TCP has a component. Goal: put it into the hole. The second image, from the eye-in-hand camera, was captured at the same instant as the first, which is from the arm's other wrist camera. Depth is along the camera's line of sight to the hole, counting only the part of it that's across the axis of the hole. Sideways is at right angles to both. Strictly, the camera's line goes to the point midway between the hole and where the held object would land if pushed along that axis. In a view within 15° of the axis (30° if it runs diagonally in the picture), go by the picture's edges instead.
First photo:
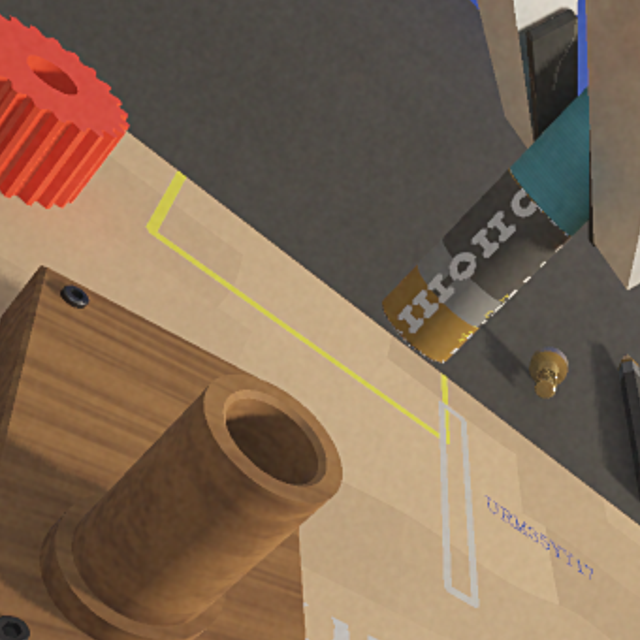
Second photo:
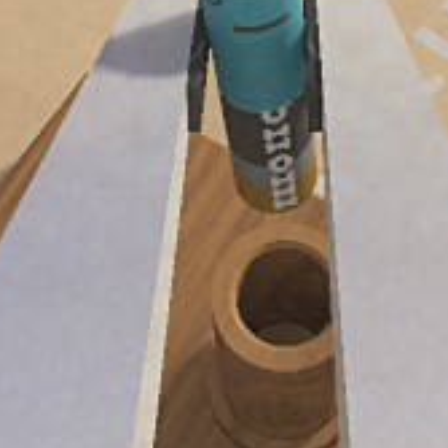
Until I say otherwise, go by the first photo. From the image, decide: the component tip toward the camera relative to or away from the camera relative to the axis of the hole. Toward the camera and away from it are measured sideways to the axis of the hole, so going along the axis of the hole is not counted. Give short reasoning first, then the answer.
The first photo: tip at (413,332), hole at (277,437)
The second photo: tip at (276,176), hole at (285,294)
Let g be the gap along the axis, d the offset away from the first photo's camera, and s the offset downward in the first photo
s ≈ 2.1 mm
In the first photo it looks 20.7 mm out along the axis: 0.83 g + 0.55 d - 0.01 s = 20.7
In the second photo it looks 13.7 mm out along the axis: 0.37 g + 0.8 d + 0.47 s = 13.7
Solving: g = 20.8 mm, d = 6.3 mm
Answer: Away

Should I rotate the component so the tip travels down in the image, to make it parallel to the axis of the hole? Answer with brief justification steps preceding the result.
Tip at (413,332)
20 mm back along its center line: (527,217)
If it were straight, that would be at (528,223)
The difference has a component of 5.4 px up in the image
At about 8.87 px/mm, that's 5.4 / 8.87 = 0.6 mm
Its top leans asin(0.6 / 20) = 2° that way, so its tip points down in the image
Answer: No

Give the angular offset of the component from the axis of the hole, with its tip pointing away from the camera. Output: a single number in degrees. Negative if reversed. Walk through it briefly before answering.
If it were straight, the component would be seen about 67° from end-on
It's seen about 73° from end-on
Its top leans 73 - 67 = 6° away from the camera, so its tip points toward the camera
Answer: -6
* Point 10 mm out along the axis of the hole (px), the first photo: (327,389)
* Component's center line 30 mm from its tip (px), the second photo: (256,30)
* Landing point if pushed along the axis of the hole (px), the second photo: (276,246)
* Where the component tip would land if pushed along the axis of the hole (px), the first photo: (309,430)
